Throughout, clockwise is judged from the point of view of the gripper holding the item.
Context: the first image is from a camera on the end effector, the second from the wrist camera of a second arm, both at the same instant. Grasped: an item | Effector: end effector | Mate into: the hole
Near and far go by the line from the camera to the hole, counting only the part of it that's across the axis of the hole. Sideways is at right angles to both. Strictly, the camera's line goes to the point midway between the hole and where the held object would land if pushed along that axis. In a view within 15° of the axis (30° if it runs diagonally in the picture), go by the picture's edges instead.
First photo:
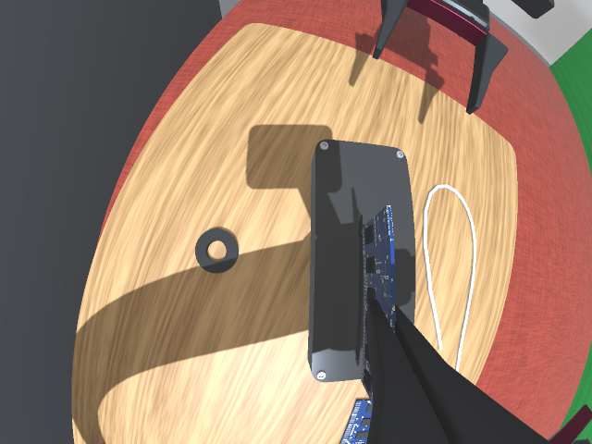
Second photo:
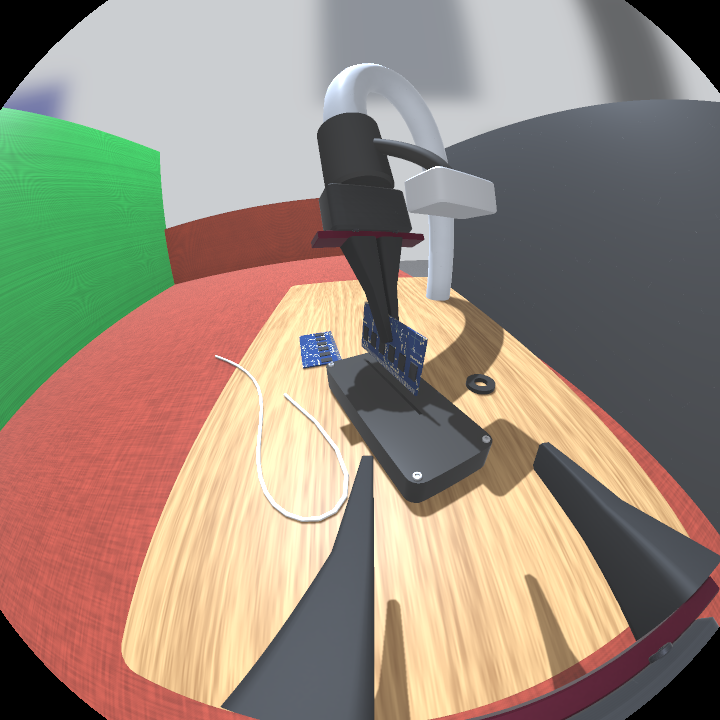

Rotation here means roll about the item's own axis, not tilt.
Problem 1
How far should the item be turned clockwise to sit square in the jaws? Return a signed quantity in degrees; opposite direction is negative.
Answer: 0
